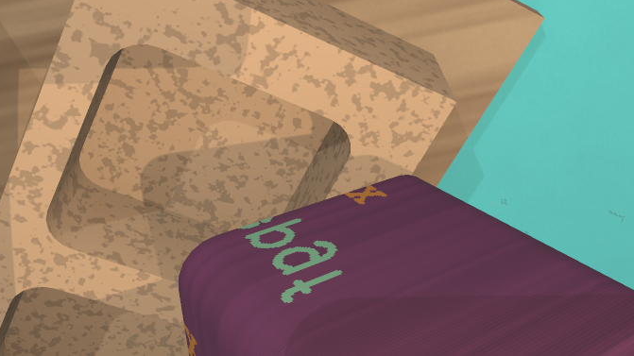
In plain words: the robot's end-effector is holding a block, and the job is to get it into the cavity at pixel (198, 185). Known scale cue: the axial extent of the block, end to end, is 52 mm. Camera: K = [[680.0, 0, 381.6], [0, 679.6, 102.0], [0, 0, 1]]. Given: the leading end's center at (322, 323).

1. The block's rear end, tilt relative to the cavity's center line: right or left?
right

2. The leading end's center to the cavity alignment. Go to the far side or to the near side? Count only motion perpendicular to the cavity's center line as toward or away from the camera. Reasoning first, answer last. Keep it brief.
Leading end at (322, 323), cavity at (198, 185)
Gap along the axis ≈ 25.5 mm
Pushed straight in, it lands at (317, 232)
Its miss has a component of 40.2 px to the far side
Scale that way ≈ 4.25 px/mm
Offset = 40.2 / 4.25 = 9.5 mm
Answer: near side

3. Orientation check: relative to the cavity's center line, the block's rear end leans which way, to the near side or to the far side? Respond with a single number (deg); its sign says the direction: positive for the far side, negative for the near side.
-13

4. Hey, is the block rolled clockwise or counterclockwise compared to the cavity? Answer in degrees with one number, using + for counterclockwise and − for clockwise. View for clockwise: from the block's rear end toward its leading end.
+28

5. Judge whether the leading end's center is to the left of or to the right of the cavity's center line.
right

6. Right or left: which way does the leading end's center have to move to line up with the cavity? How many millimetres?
23.6 mm left

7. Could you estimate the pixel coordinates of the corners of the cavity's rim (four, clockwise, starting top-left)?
(119, 31), (363, 133), (261, 309), (36, 238)

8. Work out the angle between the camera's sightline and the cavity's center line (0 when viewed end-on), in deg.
33

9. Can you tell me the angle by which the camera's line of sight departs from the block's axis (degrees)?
43

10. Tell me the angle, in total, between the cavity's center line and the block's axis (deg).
29
